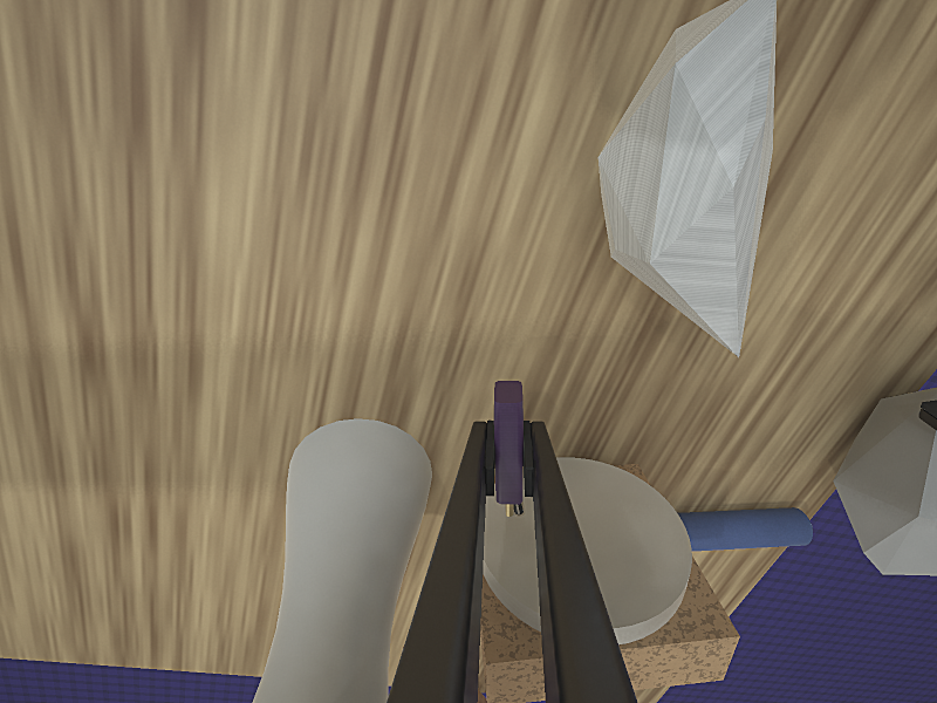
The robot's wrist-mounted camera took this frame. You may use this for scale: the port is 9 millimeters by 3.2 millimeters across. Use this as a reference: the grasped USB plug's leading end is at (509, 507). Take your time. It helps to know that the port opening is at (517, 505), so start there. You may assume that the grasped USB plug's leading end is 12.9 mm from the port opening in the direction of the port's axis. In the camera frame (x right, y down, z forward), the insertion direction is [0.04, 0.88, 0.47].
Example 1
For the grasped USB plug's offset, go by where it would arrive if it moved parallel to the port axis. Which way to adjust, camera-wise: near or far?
Far.

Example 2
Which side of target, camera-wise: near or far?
Near.

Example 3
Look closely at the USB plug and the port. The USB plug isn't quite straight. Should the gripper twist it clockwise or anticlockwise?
anticlockwise

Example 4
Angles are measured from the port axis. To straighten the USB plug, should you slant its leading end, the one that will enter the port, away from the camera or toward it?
away

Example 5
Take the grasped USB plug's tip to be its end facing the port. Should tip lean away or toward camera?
away

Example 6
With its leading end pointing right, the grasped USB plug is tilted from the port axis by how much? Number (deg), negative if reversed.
1

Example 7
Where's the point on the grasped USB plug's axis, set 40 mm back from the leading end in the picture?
(508, 401)

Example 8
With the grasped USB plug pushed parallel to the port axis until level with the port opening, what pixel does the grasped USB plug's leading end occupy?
(509, 535)
